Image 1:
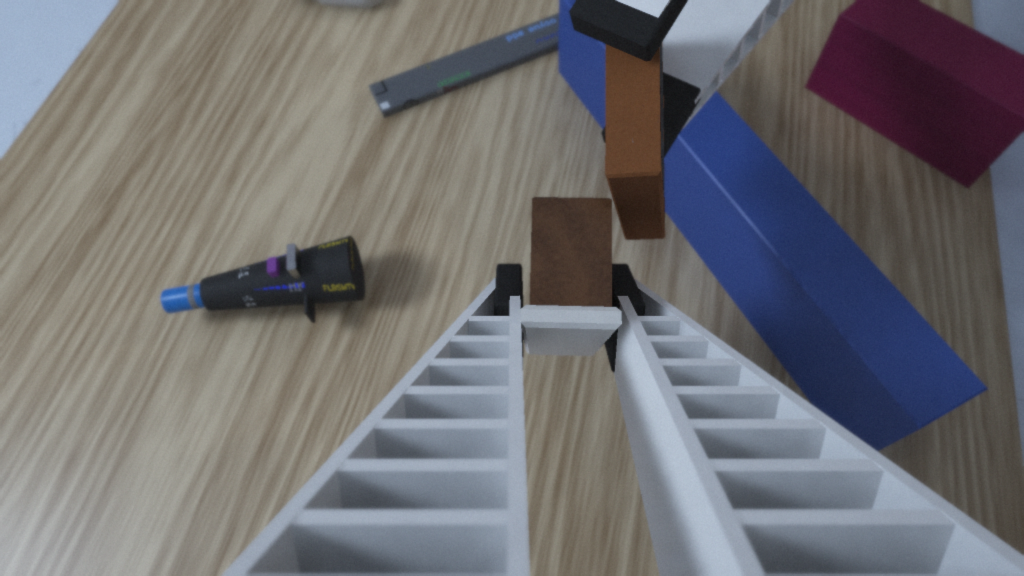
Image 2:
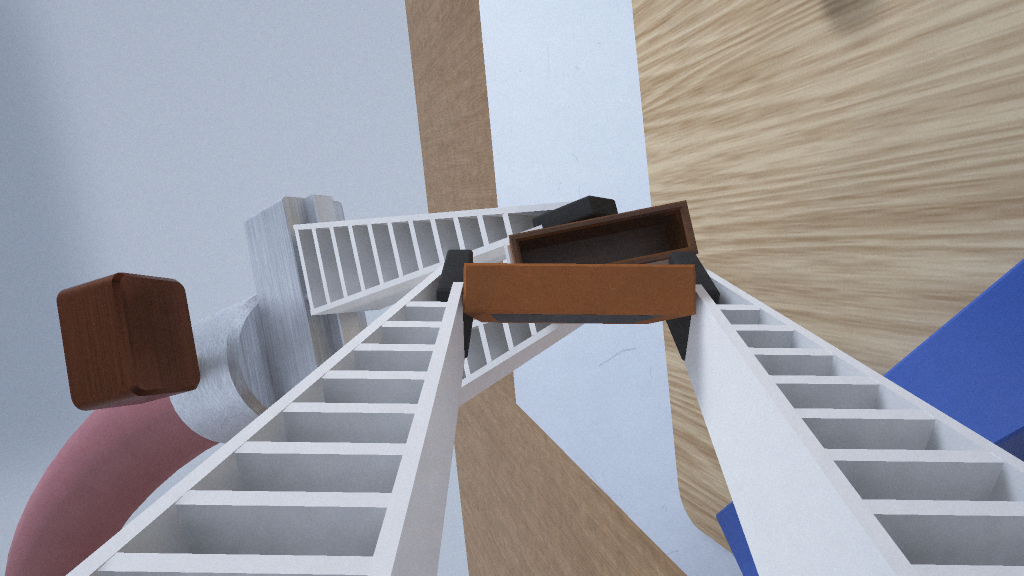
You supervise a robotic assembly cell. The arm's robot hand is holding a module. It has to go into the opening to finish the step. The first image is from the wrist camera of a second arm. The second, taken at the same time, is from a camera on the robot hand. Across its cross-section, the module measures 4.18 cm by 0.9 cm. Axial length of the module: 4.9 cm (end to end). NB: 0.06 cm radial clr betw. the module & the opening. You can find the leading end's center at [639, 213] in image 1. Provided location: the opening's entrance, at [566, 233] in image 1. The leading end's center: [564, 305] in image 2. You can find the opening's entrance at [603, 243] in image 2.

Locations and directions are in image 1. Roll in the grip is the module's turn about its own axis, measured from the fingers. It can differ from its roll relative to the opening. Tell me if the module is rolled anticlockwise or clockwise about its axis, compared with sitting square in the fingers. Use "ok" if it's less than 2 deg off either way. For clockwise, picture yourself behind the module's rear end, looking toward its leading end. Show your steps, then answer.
Across its leading end, its midline runs from [619, 214] to [660, 212]
Square in the fingers, that would run from [619, 214] to [660, 212]
So it's rolled about 0°
Final answer: ok

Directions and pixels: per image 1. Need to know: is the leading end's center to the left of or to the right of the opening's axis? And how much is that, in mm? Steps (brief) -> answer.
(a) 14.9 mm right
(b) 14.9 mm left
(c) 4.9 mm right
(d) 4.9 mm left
Leading end at [639, 213], opening at [566, 233]
Gap along the axis ≈ 0.5 mm
Pushed straight in, it lands at [639, 215]
Its miss has a component of 73.3 px to the right
Scale that way ≈ 4.91 px/mm
Offset = 73.3 / 4.91 = 14.9 mm
Final answer: a

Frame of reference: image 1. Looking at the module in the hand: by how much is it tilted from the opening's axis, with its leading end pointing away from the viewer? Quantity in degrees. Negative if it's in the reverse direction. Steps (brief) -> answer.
Leading end at [639, 213]
30 mm back along its center line: [638, 71]
If it were straight, that would be at [638, 72]
The difference has a component of 1.3 px toward the viewer
At about 2.6 px/mm, that's 1.3 / 2.6 = 0.5 mm
Its rear end leans asin(0.5 / 30) = 1° that way, so its leading end points away from the viewer
Final answer: +1

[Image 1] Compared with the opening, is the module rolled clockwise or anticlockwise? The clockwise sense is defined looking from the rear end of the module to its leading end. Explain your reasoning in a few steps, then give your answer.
Across its leading end, its midline runs from [619, 214] to [660, 212]
Matched to the opening, that would run from [619, 212] to [660, 213]
So it's rolled about 12° clockwise
Final answer: Clockwise

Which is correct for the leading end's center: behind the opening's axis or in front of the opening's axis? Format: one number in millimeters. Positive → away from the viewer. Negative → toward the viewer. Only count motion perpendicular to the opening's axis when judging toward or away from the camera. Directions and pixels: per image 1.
-11.9

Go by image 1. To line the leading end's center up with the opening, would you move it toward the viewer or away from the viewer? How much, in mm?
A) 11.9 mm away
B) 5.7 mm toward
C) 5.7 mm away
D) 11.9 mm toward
A

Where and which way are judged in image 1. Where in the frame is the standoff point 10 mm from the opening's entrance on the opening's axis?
[566, 189]

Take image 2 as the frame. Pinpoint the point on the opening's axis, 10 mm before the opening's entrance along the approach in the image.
[609, 237]

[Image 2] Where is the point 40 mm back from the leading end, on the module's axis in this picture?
[575, 292]

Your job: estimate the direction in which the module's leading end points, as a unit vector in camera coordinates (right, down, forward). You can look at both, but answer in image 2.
[0.03, 0.09, 1.00]

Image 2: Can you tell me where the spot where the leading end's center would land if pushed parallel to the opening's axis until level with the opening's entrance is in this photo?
[563, 305]

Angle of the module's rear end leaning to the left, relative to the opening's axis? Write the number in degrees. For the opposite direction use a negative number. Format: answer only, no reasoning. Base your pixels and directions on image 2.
+1
